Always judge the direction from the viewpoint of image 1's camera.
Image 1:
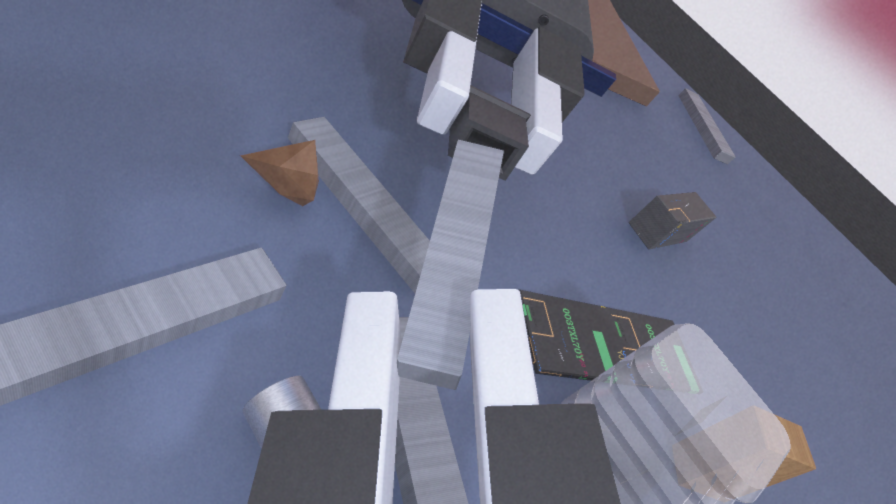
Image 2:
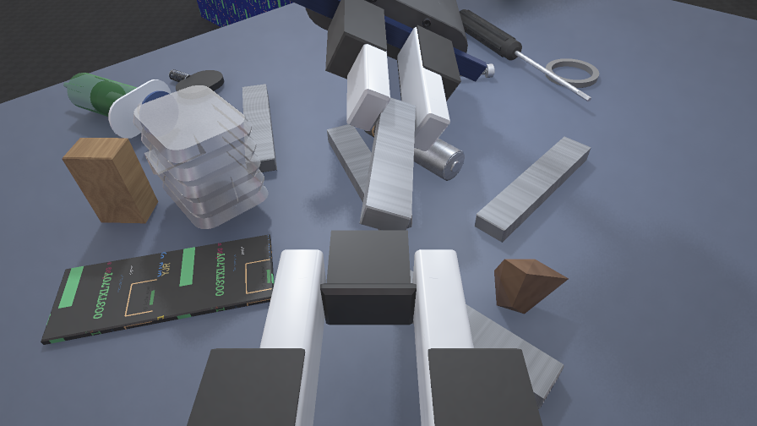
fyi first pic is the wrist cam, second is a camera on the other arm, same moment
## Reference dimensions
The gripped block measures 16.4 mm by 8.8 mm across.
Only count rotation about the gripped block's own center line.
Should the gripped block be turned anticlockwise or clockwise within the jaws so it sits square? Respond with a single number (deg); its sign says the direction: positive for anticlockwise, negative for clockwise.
9
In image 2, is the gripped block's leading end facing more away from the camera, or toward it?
Toward
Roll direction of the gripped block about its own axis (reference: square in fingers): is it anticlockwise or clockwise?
Clockwise
